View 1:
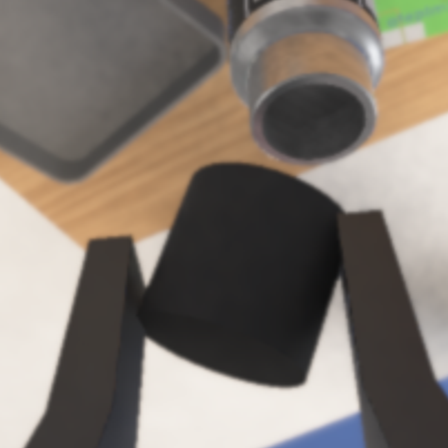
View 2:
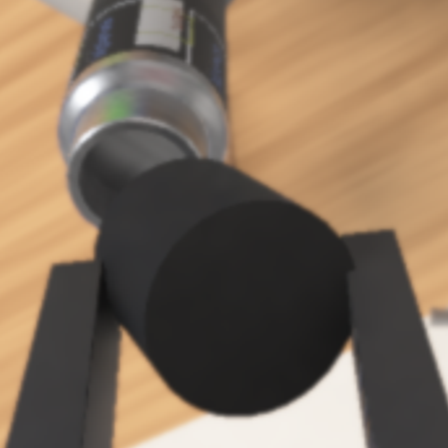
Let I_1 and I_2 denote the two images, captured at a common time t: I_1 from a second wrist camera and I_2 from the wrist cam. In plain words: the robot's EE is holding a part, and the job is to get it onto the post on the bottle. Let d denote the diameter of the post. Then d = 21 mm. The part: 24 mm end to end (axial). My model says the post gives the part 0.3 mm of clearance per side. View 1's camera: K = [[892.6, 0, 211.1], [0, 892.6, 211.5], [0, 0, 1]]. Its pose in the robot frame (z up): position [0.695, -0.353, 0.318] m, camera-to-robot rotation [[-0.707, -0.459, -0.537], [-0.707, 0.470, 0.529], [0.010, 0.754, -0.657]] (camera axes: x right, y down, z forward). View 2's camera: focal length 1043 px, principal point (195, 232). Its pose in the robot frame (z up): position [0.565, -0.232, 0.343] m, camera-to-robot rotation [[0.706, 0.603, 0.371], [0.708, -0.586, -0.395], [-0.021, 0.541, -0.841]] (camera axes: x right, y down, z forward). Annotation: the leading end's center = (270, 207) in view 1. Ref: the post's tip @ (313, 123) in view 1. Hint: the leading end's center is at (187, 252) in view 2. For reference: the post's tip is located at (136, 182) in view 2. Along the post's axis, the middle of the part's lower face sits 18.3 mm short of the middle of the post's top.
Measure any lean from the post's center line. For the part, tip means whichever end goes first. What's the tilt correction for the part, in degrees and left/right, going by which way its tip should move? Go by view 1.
22° left

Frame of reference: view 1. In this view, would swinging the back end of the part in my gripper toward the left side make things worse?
Yes

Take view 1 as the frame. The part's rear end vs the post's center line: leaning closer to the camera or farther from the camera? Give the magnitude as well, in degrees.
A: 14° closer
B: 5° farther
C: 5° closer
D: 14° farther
D

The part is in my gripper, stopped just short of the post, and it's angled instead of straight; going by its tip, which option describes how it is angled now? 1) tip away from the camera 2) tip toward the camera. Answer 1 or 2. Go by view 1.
2

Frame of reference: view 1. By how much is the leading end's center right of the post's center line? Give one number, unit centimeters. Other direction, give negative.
-0.8

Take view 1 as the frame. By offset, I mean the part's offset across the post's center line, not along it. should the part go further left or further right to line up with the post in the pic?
further right
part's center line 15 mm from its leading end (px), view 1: (239, 295)
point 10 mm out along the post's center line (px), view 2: (131, 218)
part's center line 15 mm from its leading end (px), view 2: (227, 287)
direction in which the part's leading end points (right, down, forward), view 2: [-0.32, -0.26, 0.91]
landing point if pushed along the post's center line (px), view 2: (191, 183)
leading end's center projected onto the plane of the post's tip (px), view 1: (264, 123)
